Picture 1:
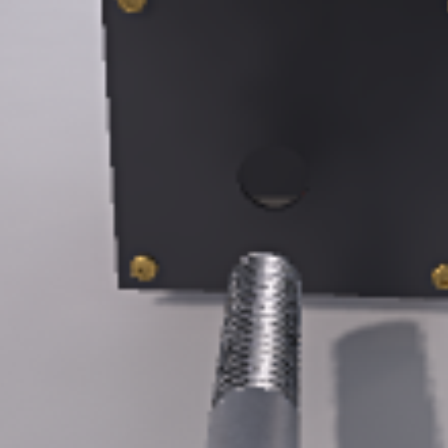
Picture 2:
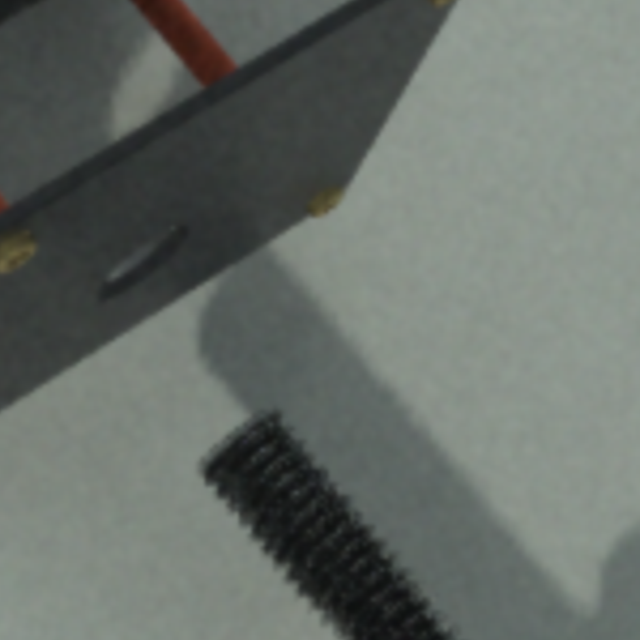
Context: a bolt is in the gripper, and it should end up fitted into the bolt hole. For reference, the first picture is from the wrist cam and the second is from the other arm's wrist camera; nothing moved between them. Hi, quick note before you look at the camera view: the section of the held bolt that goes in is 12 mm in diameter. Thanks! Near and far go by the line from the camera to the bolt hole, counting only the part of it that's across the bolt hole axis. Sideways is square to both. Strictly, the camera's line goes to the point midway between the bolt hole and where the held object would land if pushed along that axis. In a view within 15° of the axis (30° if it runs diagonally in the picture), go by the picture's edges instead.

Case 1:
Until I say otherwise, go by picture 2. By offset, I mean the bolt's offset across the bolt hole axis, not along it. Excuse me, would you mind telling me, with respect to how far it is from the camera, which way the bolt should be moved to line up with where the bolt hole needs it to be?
Nearer the camera

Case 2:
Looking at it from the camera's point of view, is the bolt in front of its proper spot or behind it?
behind

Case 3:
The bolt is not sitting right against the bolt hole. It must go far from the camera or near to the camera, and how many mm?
Near to the camera, by 9 mm.

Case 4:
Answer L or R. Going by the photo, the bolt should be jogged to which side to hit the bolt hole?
R
